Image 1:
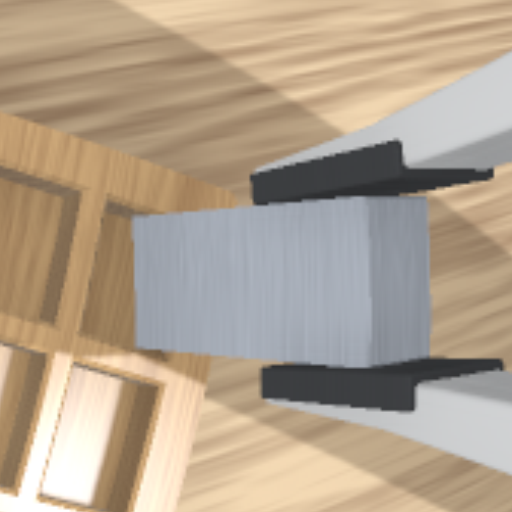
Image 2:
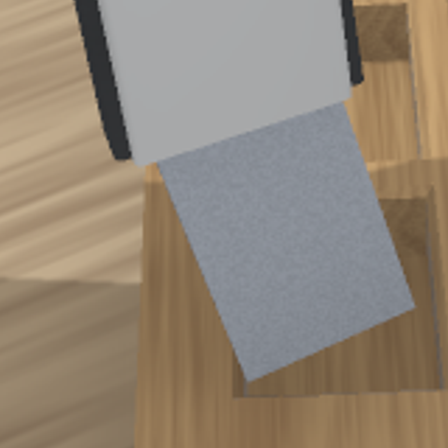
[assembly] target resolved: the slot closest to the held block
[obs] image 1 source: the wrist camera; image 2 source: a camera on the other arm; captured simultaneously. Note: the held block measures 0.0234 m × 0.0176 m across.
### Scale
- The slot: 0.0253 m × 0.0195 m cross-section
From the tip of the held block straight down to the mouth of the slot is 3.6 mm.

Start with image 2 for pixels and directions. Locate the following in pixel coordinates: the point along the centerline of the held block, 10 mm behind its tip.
[268, 197]

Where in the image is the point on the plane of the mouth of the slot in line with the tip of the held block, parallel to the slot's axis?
[296, 292]

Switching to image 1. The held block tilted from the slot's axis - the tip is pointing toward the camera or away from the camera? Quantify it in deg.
11.4 degrees toward

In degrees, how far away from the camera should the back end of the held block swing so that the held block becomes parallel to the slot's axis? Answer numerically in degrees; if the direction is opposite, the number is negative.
-11.4

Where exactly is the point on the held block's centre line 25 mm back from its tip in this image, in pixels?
[261, 280]

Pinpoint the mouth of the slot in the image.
[139, 278]

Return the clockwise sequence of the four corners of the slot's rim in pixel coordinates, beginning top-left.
[109, 199], [192, 227], [167, 357], [82, 332]

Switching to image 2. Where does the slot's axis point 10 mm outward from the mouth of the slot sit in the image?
[333, 215]

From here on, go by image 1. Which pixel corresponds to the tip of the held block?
[167, 280]

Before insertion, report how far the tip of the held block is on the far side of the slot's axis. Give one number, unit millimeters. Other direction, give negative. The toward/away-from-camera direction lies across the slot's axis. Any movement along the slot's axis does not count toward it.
4.1

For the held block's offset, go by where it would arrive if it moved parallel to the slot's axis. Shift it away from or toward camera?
Toward

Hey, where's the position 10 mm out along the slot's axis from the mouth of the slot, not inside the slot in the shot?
[165, 275]

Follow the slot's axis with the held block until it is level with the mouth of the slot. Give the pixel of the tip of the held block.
[158, 281]

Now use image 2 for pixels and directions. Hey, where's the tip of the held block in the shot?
[294, 266]

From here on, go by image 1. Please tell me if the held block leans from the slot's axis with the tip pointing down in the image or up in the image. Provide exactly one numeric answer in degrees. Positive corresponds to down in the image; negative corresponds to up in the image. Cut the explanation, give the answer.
-4.6

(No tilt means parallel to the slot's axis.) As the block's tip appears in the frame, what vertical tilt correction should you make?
Tip tilted down

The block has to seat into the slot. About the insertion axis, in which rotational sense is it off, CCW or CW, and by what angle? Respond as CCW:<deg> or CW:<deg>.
CCW:17.5

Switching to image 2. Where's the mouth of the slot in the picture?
[337, 286]
